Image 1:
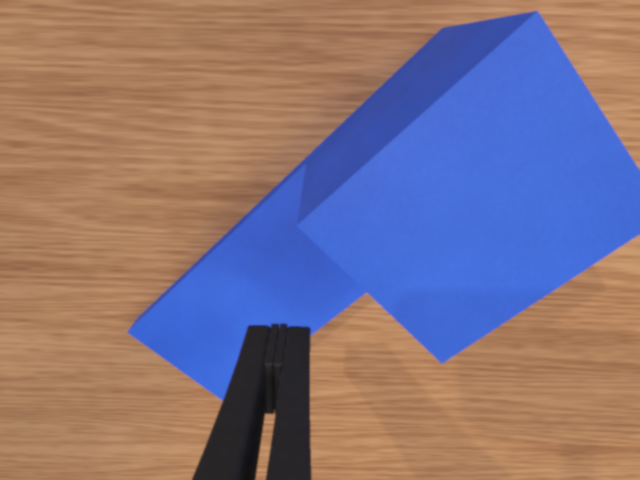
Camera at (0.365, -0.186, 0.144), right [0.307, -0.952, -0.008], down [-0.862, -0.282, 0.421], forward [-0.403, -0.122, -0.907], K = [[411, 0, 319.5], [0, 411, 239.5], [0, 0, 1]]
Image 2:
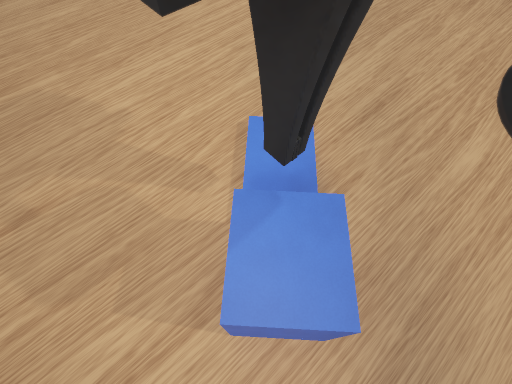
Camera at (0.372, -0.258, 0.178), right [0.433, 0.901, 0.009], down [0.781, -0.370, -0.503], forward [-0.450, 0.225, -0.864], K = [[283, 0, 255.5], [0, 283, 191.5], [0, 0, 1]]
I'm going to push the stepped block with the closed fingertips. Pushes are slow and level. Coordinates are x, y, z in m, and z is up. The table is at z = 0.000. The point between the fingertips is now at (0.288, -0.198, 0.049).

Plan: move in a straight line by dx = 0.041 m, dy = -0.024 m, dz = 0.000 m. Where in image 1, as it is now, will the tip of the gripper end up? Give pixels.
(414, 248)

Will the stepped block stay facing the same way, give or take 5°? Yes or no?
Yes

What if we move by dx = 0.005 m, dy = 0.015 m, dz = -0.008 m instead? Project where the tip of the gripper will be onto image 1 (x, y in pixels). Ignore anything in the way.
(238, 304)
